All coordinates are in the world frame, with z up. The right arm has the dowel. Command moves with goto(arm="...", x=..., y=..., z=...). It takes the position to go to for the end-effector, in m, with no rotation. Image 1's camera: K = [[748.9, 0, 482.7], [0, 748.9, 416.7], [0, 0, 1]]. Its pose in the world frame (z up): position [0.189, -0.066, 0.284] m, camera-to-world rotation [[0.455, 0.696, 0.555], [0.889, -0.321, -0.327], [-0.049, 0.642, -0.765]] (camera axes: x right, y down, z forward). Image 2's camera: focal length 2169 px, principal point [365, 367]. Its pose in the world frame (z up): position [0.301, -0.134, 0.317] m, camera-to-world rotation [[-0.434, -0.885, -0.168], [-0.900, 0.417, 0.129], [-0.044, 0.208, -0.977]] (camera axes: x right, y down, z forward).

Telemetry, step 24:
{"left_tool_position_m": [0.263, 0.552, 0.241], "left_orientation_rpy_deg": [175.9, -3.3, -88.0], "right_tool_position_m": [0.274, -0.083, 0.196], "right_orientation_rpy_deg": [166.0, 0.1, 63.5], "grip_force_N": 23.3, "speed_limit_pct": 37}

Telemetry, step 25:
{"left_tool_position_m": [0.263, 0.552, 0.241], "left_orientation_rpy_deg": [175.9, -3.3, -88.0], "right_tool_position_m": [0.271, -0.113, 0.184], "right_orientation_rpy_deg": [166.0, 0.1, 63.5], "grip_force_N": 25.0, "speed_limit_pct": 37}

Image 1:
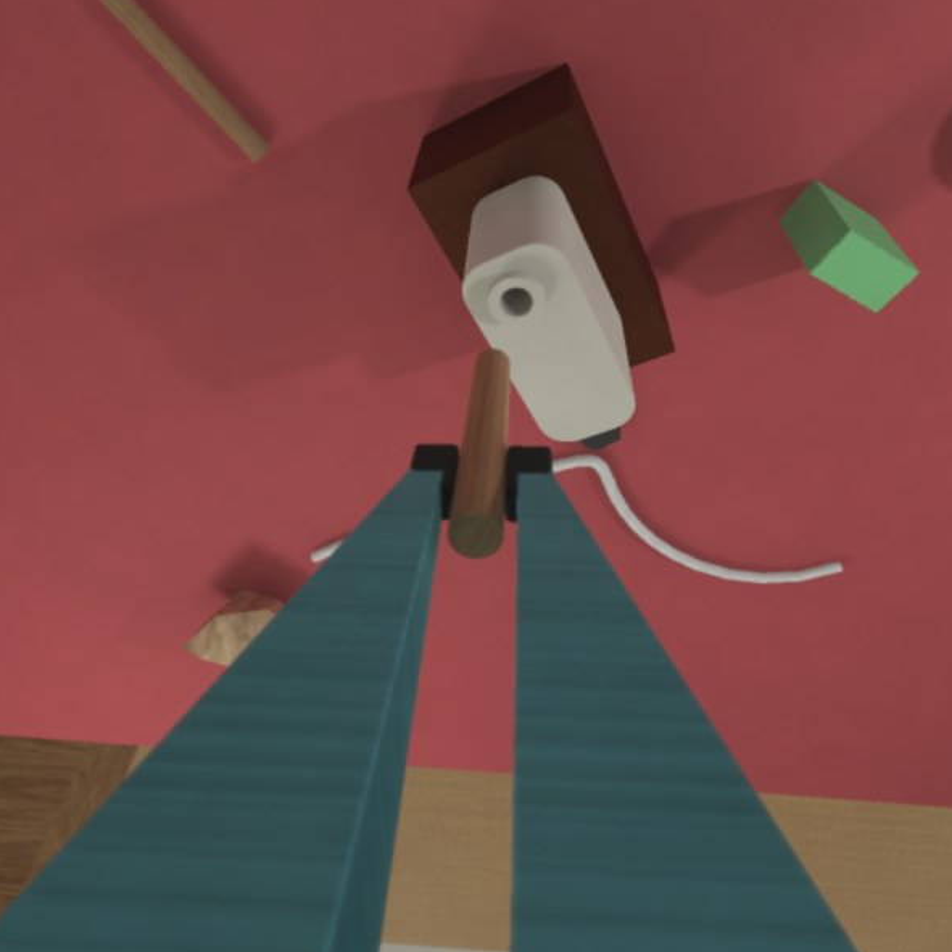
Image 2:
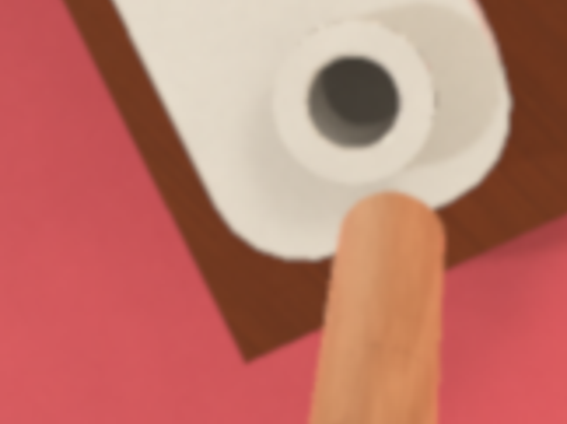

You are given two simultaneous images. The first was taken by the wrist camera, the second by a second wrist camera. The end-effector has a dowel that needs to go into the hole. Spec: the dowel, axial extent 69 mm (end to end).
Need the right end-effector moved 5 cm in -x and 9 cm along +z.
goto(arm="right", x=0.221, y=-0.113, z=0.274)
